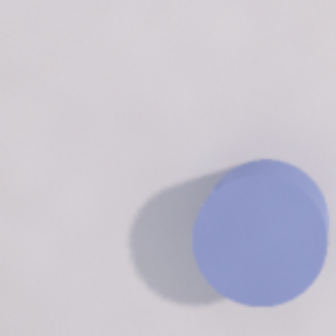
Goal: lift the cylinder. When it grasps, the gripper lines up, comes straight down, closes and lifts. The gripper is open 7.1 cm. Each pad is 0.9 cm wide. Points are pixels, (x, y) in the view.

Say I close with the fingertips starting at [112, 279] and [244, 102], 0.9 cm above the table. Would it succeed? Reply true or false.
false
